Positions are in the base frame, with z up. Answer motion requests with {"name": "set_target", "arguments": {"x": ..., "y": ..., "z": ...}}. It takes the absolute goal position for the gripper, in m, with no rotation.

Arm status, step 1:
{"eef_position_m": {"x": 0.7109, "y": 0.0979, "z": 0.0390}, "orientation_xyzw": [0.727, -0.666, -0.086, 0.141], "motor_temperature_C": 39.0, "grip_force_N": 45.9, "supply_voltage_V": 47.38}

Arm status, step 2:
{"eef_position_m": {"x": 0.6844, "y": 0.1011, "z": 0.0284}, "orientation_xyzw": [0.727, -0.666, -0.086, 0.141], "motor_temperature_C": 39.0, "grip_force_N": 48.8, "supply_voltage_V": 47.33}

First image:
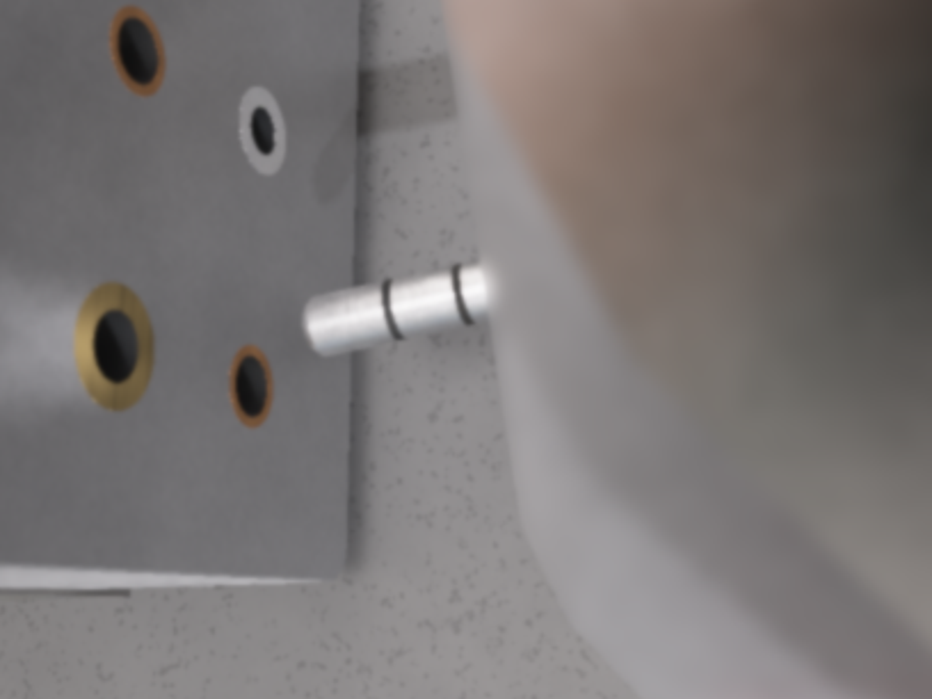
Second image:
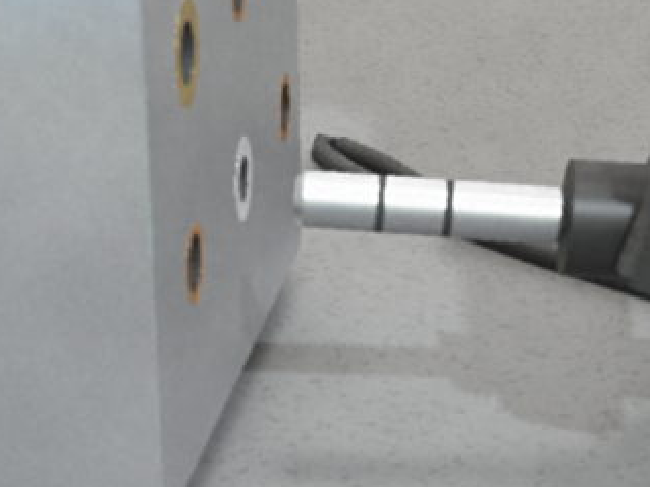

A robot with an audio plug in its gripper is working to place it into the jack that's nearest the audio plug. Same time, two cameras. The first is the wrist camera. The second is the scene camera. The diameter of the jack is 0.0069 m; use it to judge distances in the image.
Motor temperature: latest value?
39.0 C

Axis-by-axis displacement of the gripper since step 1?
{"x": -0.0265, "y": 0.0032, "z": -0.0106}
